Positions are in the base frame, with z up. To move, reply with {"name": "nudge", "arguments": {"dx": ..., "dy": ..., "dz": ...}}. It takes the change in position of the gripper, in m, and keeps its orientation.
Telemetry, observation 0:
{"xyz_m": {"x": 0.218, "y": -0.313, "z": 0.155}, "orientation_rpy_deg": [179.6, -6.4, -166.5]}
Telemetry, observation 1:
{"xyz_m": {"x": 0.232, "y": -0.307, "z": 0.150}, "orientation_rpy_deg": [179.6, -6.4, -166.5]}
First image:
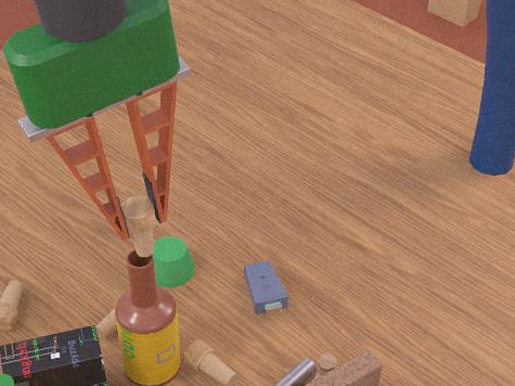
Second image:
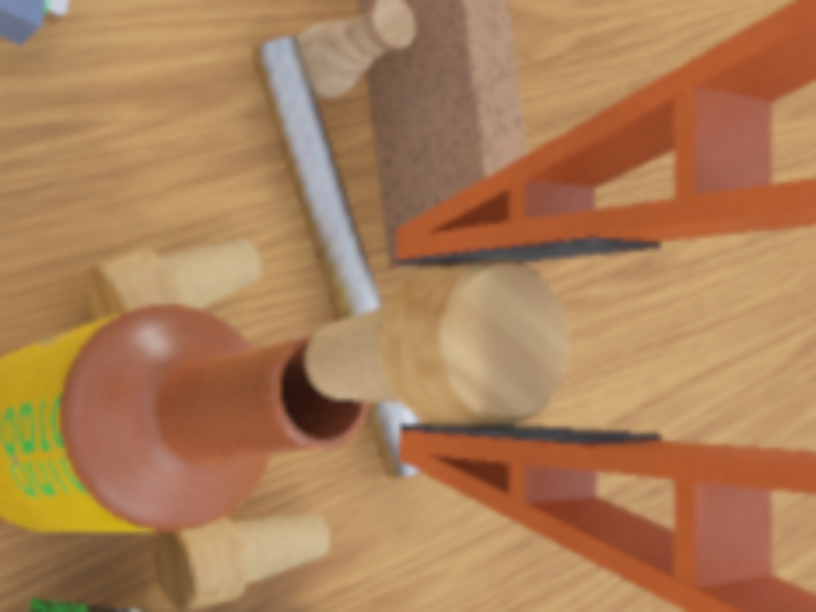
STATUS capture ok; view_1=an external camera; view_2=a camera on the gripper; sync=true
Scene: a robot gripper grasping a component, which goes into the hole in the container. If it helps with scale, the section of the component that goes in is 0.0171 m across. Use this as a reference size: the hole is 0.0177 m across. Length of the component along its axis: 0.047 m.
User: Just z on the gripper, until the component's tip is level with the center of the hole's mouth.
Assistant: {"name": "nudge", "arguments": {"dx": 0.000, "dy": 0.000, "dz": -0.006}}
